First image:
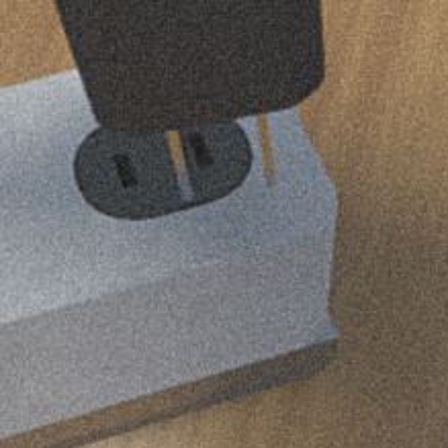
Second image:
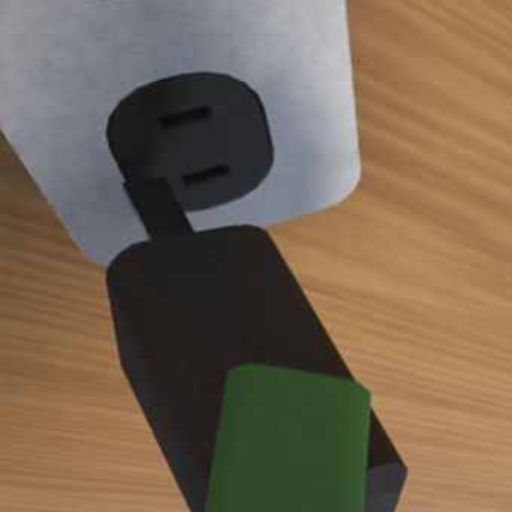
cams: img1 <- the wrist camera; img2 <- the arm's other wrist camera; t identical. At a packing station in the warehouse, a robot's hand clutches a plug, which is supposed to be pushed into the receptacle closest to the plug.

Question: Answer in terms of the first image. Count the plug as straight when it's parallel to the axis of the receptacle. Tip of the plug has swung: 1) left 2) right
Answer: 2

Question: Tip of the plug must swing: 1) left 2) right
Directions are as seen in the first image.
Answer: 1

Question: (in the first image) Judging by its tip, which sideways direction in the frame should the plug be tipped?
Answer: Left

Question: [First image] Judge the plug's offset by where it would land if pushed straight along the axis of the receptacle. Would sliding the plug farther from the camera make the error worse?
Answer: No

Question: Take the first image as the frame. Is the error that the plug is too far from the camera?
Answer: No

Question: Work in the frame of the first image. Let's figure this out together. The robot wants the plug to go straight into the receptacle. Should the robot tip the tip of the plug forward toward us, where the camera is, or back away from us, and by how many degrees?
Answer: Back away from us, 3 degrees.

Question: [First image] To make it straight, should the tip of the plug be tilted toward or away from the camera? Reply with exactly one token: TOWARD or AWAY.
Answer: AWAY

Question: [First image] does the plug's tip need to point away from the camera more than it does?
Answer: yes

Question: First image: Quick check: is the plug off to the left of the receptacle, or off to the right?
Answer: It's off to the right.

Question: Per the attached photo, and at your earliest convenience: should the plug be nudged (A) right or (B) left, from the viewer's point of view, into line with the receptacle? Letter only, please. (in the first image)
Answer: B

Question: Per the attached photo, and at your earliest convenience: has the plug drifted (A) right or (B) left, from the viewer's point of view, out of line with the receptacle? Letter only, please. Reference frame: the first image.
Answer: A

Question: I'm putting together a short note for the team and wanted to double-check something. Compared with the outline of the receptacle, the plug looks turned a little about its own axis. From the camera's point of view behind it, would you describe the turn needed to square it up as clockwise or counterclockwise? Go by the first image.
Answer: Counterclockwise

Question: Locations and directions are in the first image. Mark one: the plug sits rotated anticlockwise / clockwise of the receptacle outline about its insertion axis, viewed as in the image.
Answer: clockwise

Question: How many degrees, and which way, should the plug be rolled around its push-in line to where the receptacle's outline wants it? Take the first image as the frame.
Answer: 14° counterclockwise.
